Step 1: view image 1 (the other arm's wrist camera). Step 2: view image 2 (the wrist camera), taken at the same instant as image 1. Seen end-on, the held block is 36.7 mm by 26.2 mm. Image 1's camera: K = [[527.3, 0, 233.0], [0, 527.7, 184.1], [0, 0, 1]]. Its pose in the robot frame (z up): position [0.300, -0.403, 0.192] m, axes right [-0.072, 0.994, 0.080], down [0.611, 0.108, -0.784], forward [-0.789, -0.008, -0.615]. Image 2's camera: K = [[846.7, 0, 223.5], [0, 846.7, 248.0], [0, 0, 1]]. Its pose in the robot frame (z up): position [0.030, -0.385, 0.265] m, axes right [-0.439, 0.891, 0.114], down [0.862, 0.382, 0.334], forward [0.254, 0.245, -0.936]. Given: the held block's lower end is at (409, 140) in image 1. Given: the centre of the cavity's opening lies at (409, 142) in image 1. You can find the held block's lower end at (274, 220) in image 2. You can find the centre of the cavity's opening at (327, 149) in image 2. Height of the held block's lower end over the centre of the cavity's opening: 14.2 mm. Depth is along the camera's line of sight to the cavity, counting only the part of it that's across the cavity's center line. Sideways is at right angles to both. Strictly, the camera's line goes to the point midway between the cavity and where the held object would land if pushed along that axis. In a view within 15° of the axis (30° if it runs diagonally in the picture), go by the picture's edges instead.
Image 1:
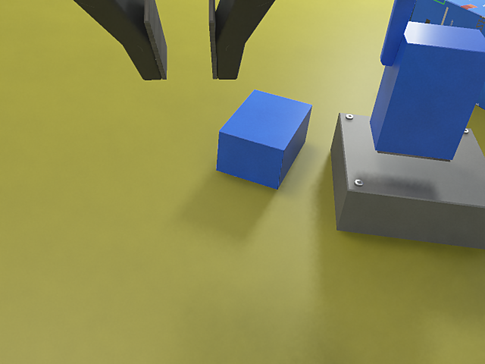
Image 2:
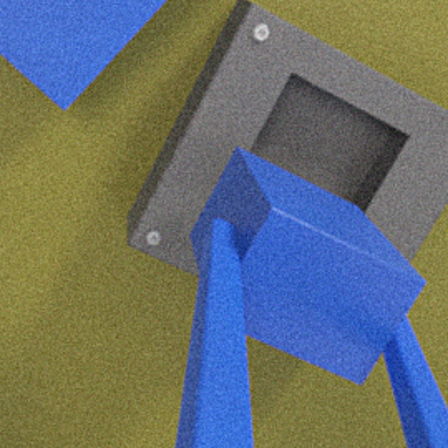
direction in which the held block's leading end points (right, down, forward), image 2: [-0.11, -0.33, 0.94]
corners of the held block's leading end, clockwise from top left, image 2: (236, 145), (357, 206), (309, 289), (189, 234)
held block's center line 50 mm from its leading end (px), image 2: (314, 293)
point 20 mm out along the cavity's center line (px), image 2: (345, 167)
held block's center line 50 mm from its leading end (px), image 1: (441, 44)
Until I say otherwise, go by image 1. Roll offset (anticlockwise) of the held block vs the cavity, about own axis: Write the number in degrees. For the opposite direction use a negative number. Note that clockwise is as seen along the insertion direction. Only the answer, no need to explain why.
0
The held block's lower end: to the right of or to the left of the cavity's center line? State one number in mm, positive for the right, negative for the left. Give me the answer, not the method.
-0.6
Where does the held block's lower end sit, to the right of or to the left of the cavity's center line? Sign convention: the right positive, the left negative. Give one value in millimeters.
-0.6
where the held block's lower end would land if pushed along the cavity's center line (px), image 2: (265, 204)
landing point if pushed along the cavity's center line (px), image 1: (401, 163)
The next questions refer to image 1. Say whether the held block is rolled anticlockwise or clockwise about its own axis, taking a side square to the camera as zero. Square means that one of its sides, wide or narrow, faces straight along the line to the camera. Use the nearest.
anticlockwise
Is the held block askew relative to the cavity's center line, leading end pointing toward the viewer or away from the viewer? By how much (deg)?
0°
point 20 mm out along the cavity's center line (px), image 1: (420, 110)
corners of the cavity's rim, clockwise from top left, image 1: (371, 125), (439, 133), (450, 162), (377, 152)
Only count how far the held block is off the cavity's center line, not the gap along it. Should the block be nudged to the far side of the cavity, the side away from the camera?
Yes
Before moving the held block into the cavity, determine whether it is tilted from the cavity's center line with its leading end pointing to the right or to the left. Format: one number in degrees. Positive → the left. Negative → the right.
0
